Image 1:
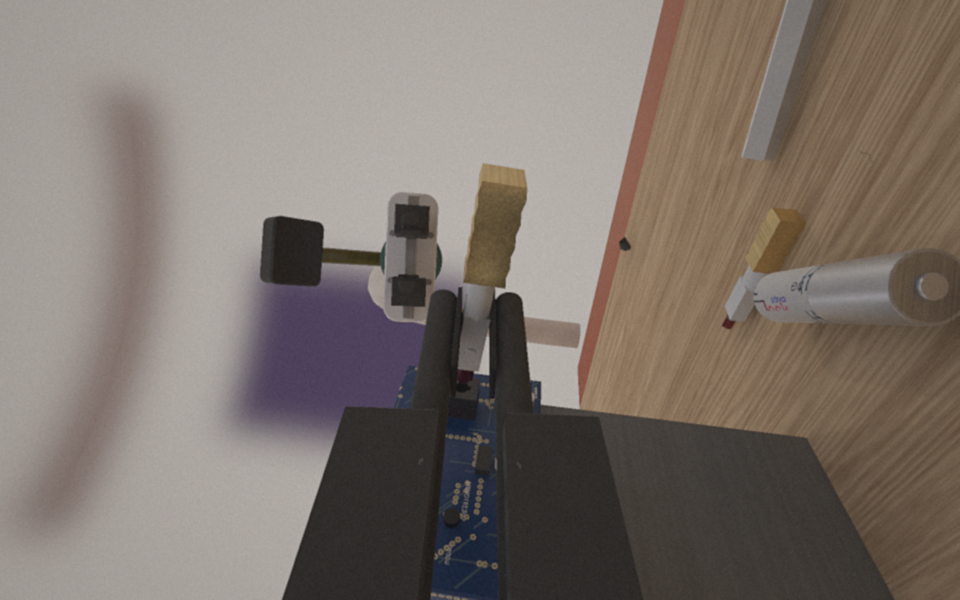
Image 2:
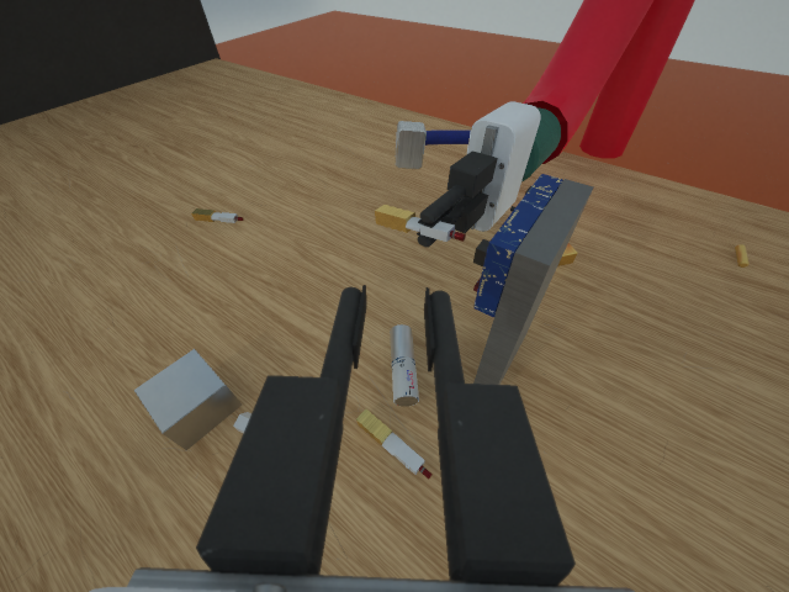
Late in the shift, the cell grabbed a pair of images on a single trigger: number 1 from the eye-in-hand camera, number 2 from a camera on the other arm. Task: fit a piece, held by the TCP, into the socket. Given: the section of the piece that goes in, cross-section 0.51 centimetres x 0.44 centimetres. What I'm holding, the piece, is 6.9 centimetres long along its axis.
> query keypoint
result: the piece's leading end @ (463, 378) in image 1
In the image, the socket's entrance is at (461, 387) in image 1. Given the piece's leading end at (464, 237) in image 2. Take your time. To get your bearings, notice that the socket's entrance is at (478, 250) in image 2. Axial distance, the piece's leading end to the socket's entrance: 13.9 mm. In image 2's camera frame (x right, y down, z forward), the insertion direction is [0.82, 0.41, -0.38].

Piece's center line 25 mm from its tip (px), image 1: (475, 319)
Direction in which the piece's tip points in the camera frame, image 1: [-0.15, 0.79, 0.59]
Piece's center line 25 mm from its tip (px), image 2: (430, 228)
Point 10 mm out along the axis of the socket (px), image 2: (463, 245)
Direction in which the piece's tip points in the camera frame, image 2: [0.82, 0.33, -0.48]
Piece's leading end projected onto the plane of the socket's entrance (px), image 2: (483, 244)
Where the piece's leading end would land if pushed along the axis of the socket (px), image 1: (462, 407)

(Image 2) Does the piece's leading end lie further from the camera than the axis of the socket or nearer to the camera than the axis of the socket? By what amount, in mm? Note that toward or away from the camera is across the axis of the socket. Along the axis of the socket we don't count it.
8.0 mm further

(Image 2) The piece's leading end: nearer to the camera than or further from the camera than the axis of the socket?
Further

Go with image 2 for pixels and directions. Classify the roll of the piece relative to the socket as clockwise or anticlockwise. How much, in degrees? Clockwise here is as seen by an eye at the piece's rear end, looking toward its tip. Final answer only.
6° anticlockwise

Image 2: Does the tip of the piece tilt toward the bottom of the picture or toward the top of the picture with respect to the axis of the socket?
Up

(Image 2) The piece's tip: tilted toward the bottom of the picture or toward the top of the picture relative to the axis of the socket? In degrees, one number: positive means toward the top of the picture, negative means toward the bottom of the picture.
5

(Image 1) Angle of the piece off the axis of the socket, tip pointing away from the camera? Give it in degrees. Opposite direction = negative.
1
